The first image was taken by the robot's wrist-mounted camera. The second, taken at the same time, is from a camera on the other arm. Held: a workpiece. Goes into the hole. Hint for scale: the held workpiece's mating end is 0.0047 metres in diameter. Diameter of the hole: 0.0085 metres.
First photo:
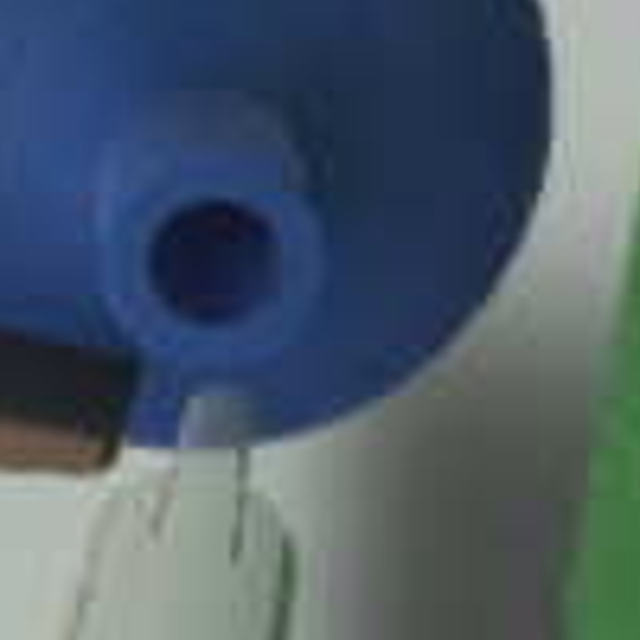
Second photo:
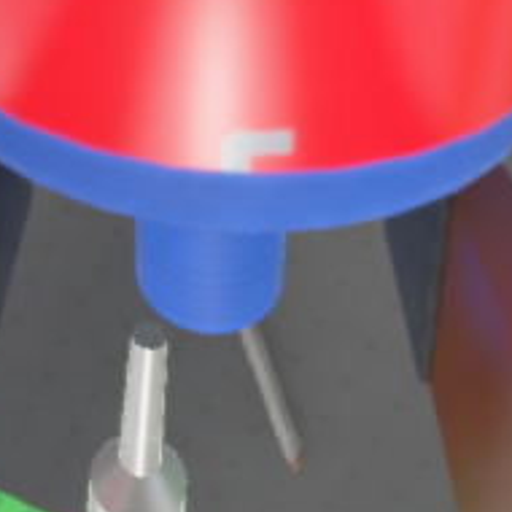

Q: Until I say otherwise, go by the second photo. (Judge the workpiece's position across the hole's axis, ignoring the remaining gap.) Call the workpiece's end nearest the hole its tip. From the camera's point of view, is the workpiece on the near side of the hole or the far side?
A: The far side.
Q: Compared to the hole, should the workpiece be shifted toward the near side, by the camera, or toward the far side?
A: Toward the near side, 1 mm.
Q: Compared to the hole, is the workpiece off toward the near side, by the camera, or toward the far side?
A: Toward the far side, 1 mm.
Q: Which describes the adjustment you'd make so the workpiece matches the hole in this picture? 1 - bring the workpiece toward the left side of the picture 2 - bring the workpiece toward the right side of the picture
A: 2
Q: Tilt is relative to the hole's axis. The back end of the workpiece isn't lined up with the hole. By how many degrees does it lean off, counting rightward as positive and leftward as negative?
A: -3.0°
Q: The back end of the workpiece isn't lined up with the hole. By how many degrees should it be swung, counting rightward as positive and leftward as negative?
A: +3.0°
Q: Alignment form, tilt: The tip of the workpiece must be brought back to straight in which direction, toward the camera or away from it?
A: The tip must be brought back 7.7° toward the camera.
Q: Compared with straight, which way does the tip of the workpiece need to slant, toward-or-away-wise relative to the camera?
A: Toward the camera
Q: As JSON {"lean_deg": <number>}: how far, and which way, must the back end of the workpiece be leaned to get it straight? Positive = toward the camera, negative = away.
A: {"lean_deg": -7.7}
